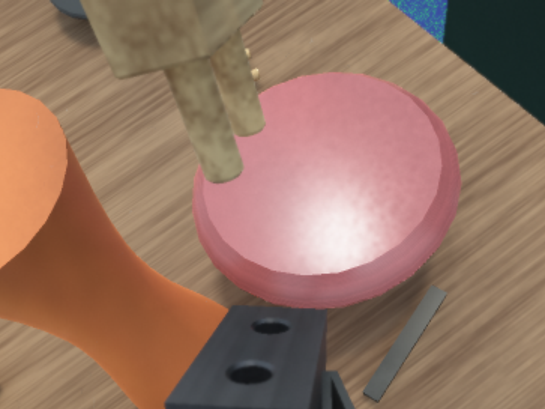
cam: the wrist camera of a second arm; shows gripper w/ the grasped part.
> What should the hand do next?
Swing the grasped part's back end 15° right and 14° away from the camera, pivoting on its tip. Twist it 2° counterclockwise, as seen from its back end. Move the grasped part 2.0 mm right and 8.9 mm towards the camera. Then push it straight in.
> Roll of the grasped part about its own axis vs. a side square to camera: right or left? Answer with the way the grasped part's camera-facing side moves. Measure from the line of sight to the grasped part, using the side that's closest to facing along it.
Left
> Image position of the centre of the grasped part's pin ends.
x=239, y=152
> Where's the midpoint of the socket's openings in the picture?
x=262, y=346
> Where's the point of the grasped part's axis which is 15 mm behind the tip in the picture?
x=201, y=36
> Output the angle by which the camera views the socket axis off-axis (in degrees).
64°
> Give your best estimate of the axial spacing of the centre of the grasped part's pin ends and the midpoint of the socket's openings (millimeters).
28.7 mm
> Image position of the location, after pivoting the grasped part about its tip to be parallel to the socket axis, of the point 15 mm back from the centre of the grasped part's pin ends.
x=232, y=33
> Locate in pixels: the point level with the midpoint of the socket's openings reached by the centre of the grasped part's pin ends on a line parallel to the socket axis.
x=249, y=325
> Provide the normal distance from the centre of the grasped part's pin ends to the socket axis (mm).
9.2 mm
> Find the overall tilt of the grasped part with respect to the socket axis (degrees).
21°
